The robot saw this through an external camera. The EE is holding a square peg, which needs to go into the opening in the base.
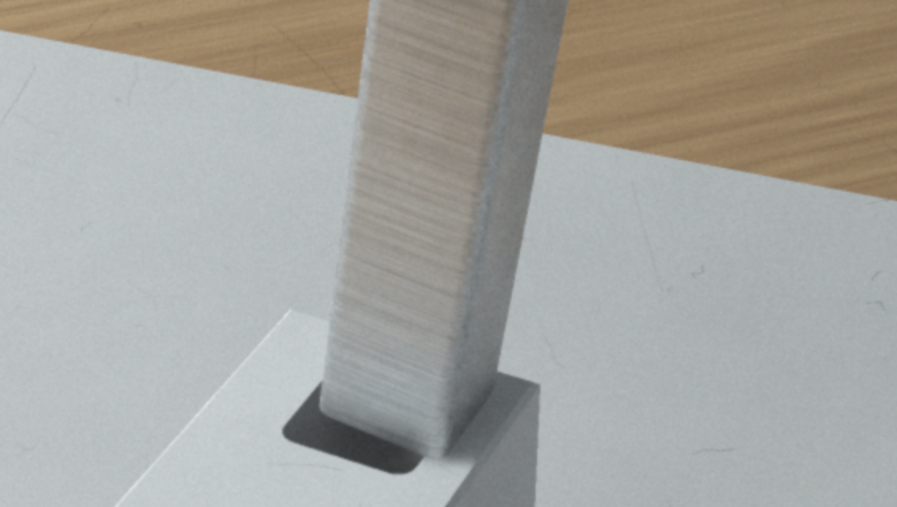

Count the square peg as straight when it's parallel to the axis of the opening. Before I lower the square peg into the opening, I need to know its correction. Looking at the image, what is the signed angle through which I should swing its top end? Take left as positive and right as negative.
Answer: 7°
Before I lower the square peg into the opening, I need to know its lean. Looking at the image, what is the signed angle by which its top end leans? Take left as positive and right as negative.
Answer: -7°
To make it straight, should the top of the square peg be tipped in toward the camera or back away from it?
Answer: It should be tipped 2 degrees back away from the camera.
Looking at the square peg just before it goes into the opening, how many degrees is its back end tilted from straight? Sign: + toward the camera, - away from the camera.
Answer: +2°
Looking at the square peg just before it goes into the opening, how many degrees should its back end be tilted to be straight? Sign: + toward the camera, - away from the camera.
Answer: -2°
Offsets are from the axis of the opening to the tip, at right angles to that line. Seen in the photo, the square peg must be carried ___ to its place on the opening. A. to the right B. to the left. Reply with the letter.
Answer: B
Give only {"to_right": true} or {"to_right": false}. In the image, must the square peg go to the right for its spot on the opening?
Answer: {"to_right": false}
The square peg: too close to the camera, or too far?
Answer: Too far
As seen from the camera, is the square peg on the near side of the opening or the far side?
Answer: far
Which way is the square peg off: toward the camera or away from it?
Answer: Away from the camera, 1.7 mm.
